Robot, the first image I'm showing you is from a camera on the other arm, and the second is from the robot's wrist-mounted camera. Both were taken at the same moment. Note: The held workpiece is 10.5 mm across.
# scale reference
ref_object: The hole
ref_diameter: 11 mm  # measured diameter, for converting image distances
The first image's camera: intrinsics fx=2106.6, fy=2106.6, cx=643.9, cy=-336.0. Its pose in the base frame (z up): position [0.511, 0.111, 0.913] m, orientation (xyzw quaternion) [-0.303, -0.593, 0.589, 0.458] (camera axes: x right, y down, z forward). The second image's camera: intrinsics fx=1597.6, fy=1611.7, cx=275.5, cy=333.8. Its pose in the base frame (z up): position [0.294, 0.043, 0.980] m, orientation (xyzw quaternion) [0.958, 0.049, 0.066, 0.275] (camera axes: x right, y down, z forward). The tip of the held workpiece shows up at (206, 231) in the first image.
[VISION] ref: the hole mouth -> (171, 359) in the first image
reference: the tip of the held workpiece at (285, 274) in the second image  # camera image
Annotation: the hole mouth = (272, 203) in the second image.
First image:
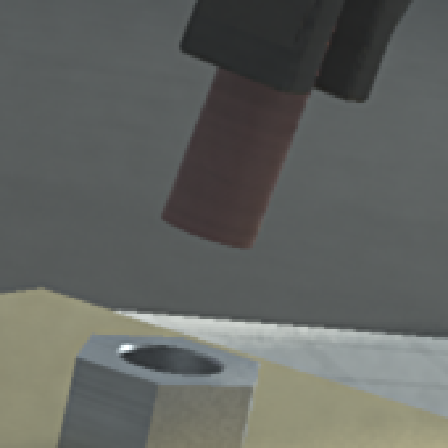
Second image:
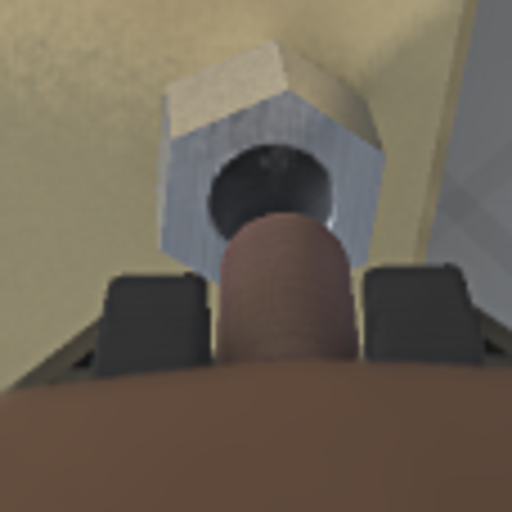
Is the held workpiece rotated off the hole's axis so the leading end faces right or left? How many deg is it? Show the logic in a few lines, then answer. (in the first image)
Leading end at (206, 231)
10 mm back along its center line: (240, 141)
If it were straight, that would be at (226, 138)
The difference has a component of 14.9 px right
At about 9.33 px/mm, that's 14.9 / 9.33 = 1.6 mm
Its tail end leans asin(1.6 / 10) = 9° that way, so its leading end points left
=> 9° left
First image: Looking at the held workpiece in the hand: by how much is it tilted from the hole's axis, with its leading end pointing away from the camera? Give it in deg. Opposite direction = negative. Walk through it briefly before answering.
Leading end at (206, 231)
10 mm back along its center line: (240, 141)
If it were straight, that would be at (226, 138)
The difference has a component of 0.3 px farther from the camera
At about 1.31 px/mm, that's 0.3 / 1.31 = 0.2 mm
Its tail end leans asin(0.2 / 10) = 1° that way, so its leading end points closer to the camera
=> -1
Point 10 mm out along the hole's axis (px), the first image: (190, 265)
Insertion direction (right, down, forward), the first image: [-0.19, 0.98, -0.11]
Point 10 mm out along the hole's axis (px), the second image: (283, 260)
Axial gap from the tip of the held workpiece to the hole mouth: 13.8 mm
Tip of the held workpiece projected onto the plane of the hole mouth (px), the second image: (268, 194)
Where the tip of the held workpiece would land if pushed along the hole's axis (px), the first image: (179, 361)
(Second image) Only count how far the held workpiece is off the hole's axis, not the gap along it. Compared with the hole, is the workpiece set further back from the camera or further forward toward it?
Further forward
